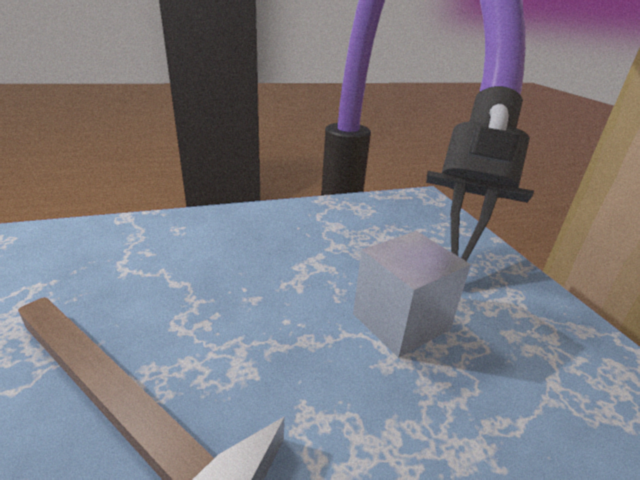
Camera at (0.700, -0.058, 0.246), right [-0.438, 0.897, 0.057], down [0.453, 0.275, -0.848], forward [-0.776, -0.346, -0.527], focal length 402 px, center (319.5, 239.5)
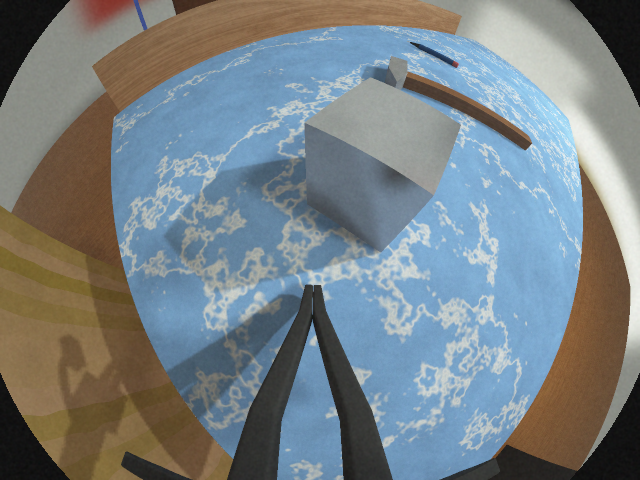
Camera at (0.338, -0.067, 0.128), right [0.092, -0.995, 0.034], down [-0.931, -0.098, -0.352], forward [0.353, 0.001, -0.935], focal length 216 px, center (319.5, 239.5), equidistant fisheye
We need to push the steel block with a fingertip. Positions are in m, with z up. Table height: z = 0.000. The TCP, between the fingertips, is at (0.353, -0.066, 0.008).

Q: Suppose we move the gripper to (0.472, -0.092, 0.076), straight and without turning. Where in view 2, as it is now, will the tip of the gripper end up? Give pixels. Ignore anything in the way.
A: (379, 66)

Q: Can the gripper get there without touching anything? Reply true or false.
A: false
